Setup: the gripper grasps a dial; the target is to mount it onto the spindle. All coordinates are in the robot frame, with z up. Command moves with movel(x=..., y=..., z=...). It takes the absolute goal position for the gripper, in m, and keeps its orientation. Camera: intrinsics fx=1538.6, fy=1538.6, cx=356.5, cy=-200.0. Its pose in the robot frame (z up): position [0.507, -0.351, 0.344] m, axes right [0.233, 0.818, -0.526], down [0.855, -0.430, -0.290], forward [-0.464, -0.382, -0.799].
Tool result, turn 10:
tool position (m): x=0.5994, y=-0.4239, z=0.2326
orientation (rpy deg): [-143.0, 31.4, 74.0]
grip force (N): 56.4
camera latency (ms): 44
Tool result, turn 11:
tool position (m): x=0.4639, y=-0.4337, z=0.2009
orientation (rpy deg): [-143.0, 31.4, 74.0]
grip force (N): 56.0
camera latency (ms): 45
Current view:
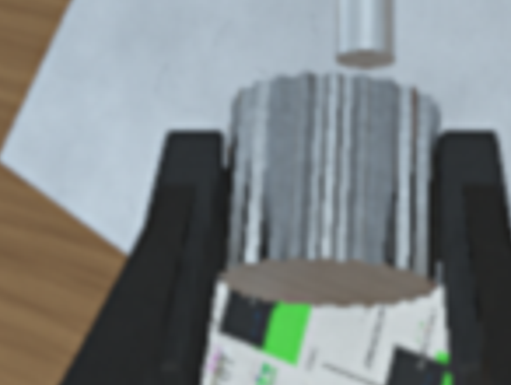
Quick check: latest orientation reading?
[-143.0, 31.4, 74.0]
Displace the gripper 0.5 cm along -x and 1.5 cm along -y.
movel(x=0.4589, y=-0.4487, z=0.2009)
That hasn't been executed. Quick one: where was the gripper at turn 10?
x=0.5994, y=-0.4239, z=0.2326
